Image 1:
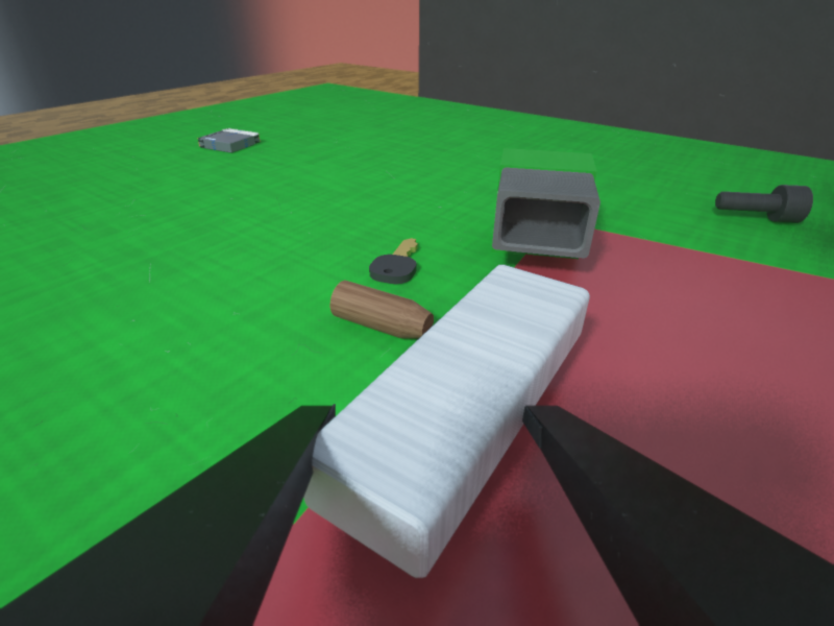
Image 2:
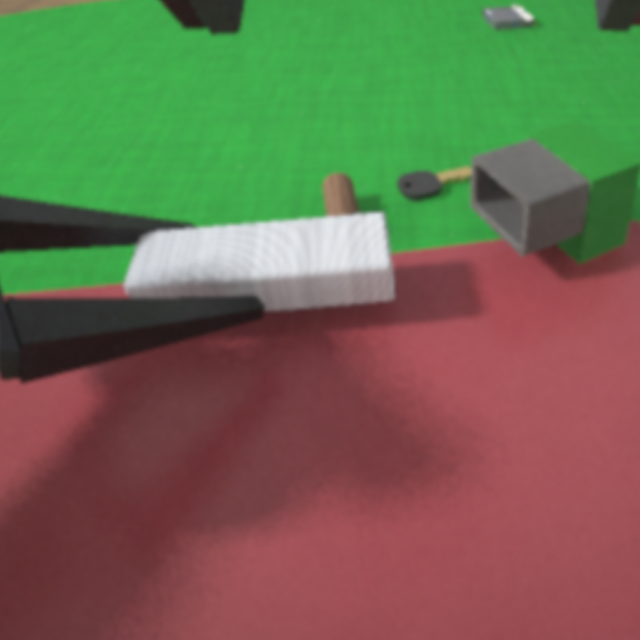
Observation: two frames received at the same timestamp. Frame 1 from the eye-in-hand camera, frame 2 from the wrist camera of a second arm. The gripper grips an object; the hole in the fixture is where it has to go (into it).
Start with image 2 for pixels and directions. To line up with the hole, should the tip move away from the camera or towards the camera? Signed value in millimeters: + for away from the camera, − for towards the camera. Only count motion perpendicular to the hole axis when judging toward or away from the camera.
-5.2

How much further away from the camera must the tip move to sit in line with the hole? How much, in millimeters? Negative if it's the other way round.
-5.2

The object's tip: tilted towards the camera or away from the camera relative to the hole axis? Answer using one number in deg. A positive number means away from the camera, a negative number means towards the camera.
-16

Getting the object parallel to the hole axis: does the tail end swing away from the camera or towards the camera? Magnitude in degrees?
Towards, 16°

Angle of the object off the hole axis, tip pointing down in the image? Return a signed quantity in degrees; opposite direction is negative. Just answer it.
14

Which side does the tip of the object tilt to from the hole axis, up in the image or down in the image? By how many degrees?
Down, 14°
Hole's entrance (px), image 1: (543, 225)
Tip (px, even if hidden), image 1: (538, 299)
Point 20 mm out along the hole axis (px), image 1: (544, 246)
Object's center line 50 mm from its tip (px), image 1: (467, 384)
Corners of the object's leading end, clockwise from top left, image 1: (500, 265), (588, 291), (578, 334), (495, 306)
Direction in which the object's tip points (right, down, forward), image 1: [0.55, -0.46, 0.70]
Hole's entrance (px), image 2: (497, 205)
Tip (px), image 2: (389, 255)
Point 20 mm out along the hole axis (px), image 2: (453, 221)
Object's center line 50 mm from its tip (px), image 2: (255, 266)
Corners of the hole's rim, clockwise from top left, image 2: (475, 164), (523, 206), (519, 248), (474, 204)
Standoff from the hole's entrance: 46.4 mm
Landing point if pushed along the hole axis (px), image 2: (494, 217)
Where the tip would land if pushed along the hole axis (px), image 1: (538, 239)

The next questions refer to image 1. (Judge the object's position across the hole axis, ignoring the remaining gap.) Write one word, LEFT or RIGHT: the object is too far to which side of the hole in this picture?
LEFT
